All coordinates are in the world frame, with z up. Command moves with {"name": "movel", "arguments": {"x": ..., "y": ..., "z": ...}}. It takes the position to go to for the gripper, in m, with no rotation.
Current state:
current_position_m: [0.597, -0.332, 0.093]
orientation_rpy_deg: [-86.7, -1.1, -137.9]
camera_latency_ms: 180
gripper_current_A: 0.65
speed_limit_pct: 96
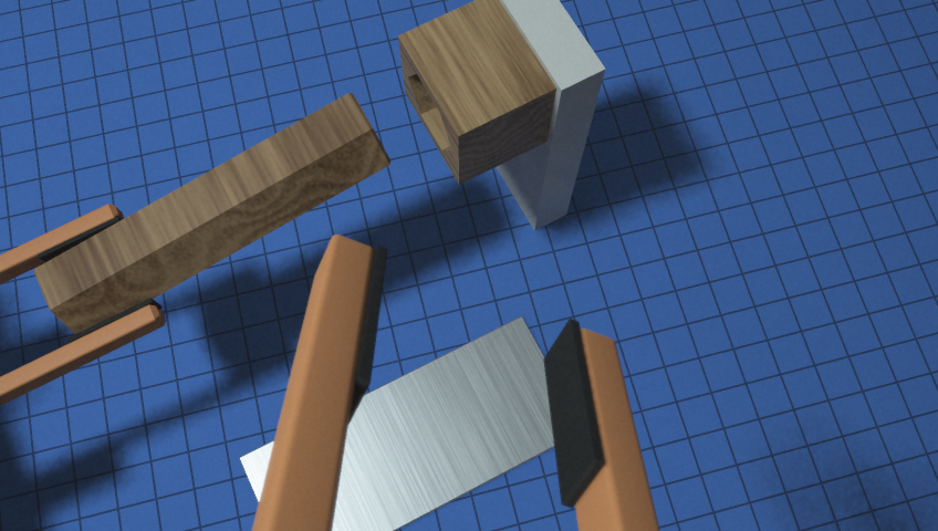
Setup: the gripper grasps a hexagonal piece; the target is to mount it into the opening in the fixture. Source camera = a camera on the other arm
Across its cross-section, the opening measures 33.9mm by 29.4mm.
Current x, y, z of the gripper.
[0.597, -0.332, 0.093]
